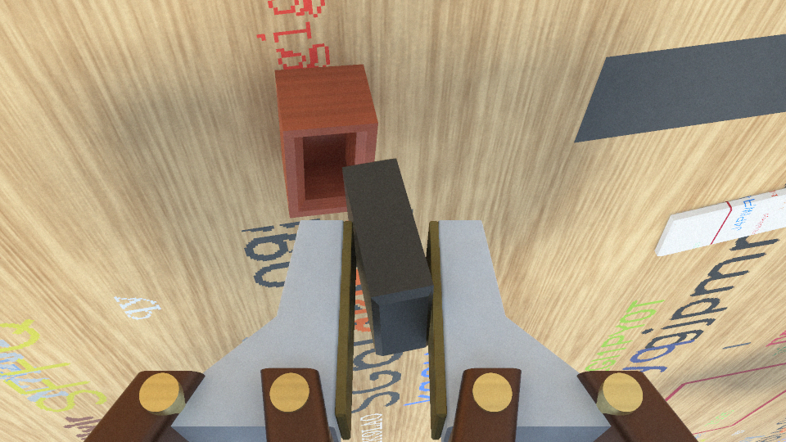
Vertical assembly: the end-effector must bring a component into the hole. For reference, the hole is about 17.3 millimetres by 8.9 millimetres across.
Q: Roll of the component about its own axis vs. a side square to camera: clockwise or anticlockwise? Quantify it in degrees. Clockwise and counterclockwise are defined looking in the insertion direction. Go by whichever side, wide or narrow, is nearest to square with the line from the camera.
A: clockwise, 6.3 deg
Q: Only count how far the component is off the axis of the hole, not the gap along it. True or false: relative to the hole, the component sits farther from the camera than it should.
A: False
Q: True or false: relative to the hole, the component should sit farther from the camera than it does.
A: True
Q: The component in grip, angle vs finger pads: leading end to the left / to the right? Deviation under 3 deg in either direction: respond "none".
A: left
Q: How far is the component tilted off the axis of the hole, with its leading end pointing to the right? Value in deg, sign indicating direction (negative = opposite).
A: -1.0
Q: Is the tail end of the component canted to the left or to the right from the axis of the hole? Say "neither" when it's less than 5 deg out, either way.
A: neither
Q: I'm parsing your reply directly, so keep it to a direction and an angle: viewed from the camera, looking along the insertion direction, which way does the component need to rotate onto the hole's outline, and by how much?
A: clockwise 5.5°
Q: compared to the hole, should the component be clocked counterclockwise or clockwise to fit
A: clockwise
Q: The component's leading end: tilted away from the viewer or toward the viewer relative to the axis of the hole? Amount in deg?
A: away, 2.9 deg
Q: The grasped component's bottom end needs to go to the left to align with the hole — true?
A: yes
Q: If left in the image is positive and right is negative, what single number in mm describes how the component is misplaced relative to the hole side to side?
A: -5.8 mm
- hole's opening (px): (330, 174)
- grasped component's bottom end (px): (370, 193)
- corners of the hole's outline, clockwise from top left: (303, 142), (358, 138), (354, 201), (306, 206)
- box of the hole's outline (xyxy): [303, 138, 358, 206]
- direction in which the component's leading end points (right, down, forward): [-0.21, -0.77, 0.60]
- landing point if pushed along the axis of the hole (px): (360, 147)
